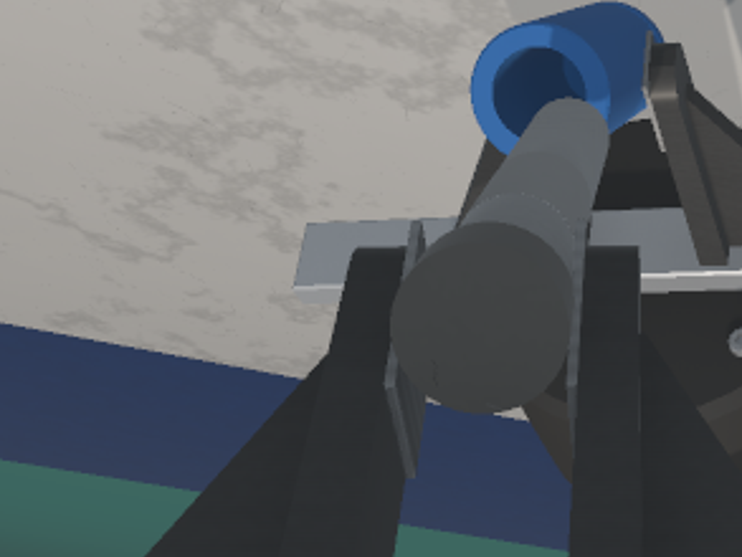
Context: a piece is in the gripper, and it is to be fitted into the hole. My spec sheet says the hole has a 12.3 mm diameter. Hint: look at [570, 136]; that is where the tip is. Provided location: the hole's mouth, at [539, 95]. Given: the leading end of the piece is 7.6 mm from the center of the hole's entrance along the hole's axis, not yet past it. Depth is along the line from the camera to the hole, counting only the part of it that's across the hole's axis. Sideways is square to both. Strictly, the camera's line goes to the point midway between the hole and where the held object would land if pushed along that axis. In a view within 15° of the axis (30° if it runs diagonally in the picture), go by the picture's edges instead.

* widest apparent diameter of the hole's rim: 98 px
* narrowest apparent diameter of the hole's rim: 92 px
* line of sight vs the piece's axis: 9°
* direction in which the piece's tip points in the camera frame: [-0.04, -0.26, 0.96]
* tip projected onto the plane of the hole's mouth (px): [583, 128]
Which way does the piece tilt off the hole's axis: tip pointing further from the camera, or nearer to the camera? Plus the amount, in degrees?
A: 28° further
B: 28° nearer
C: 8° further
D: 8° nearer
C
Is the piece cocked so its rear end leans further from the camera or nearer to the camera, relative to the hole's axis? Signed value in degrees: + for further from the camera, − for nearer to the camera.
-8
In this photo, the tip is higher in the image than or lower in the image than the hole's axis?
lower
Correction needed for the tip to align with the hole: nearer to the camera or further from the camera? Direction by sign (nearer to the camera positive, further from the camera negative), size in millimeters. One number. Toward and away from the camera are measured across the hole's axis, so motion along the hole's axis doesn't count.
-3
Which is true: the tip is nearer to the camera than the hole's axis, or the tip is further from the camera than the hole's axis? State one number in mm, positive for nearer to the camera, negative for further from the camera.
3
